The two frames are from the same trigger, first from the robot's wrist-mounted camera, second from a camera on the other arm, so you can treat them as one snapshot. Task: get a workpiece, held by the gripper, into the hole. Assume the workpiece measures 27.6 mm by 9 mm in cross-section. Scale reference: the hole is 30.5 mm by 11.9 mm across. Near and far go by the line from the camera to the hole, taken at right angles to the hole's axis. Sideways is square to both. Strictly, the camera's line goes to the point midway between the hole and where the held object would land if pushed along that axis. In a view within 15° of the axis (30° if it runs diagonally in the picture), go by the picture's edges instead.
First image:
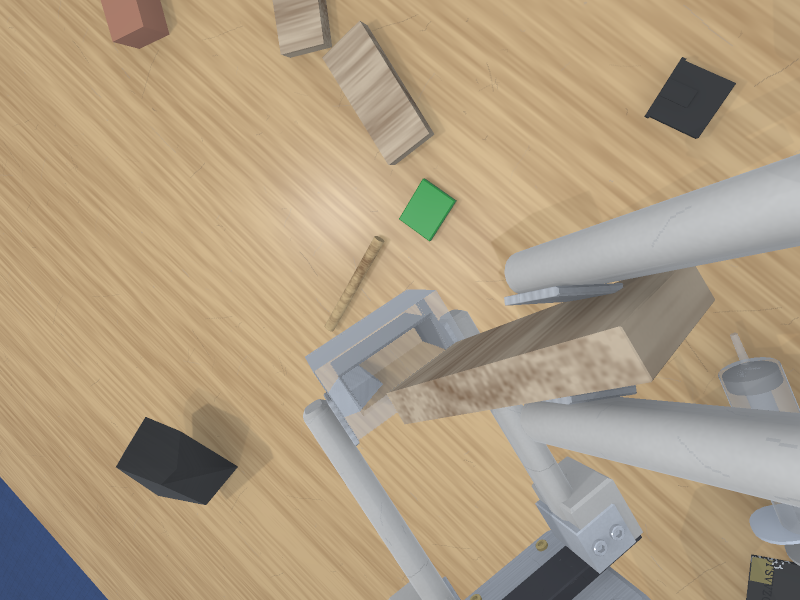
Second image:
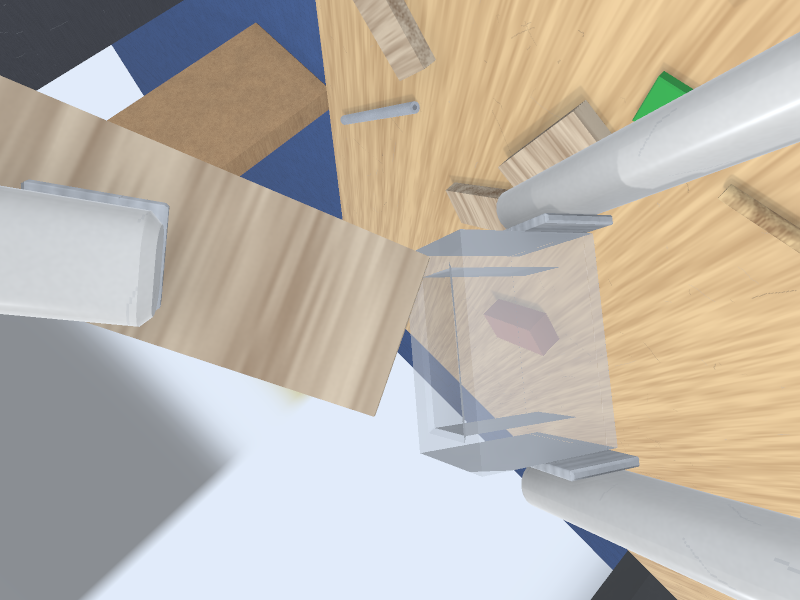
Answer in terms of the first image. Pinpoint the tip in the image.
(431, 380)

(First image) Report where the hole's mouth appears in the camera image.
(398, 363)

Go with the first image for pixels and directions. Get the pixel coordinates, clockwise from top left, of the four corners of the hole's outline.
(342, 377), (430, 317), (450, 351), (364, 411)

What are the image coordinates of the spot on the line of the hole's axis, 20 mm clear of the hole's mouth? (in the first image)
(419, 375)

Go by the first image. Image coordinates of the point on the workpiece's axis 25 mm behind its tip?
(492, 363)

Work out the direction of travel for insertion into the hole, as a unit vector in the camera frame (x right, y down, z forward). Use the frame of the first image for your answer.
[-0.26, -0.02, 0.96]

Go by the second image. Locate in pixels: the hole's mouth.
(438, 351)

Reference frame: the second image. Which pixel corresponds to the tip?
(396, 334)

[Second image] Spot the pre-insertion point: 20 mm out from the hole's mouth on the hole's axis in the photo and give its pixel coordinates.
(337, 360)

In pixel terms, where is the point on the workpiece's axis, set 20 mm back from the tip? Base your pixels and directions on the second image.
(284, 293)

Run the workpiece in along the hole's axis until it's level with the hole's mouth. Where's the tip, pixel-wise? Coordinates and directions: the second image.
(452, 331)

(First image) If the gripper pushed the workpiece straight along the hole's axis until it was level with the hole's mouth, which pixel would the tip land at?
(418, 373)

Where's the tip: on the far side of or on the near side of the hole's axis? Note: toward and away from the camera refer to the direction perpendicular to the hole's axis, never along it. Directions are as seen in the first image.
far side

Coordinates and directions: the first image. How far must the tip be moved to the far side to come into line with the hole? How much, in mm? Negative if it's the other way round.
-7.0

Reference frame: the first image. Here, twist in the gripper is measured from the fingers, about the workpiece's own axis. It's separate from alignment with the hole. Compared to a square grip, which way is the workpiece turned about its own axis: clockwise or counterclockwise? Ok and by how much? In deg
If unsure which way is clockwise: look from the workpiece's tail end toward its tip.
24 deg counterclockwise

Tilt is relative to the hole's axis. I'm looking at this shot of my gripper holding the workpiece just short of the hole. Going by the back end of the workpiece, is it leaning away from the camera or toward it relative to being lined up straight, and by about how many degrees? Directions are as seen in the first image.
Away from the camera, 5°

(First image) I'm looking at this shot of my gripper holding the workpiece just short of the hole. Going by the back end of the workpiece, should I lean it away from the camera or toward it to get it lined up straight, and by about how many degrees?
Toward the camera, 5°

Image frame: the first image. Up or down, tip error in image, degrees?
Down 24°

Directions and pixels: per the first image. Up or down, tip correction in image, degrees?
Up 24°

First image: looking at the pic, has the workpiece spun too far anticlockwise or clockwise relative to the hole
clockwise

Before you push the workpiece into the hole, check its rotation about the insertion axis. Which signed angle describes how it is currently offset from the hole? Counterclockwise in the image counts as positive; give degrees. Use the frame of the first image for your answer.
-5°
